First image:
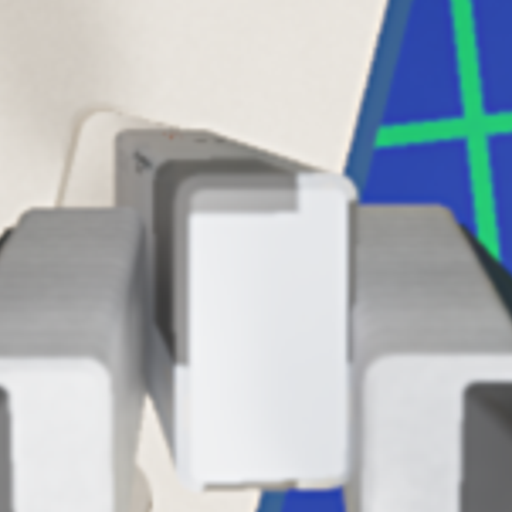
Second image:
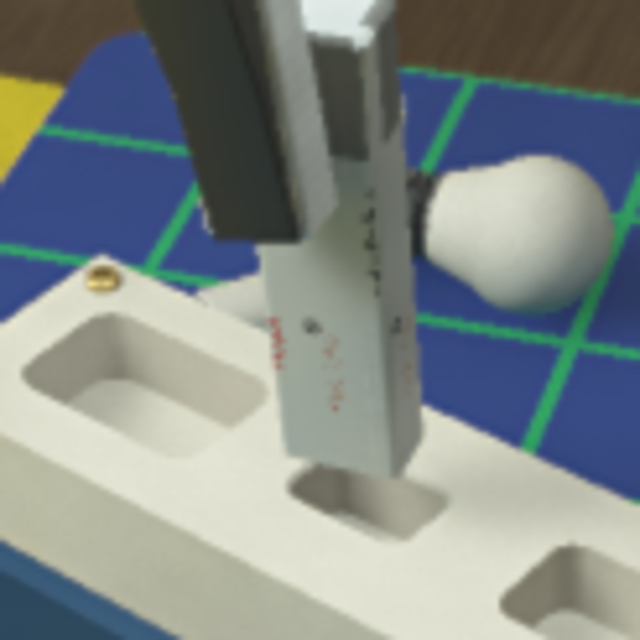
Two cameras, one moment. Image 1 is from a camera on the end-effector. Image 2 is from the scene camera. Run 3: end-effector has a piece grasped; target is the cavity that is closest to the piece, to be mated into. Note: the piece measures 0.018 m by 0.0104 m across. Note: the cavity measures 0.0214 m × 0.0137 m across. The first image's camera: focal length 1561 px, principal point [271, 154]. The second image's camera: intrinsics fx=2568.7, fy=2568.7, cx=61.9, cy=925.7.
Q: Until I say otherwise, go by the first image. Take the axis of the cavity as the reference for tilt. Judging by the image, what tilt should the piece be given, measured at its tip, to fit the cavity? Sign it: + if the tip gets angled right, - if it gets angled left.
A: 6°

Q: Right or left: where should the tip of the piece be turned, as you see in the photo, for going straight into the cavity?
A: right

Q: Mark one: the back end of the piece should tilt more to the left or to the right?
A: left

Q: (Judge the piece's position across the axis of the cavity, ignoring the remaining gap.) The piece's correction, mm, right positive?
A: -5 mm

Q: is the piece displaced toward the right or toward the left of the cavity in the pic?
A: toward the right

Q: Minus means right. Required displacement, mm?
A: 5 mm

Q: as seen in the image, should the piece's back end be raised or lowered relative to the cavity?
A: it should be raised.

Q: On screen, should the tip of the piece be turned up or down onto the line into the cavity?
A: down

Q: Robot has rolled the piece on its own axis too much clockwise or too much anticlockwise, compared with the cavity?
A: anticlockwise

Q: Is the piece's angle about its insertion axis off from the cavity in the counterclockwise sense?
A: Yes.

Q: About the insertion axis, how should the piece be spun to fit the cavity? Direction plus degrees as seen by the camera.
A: CW 15°
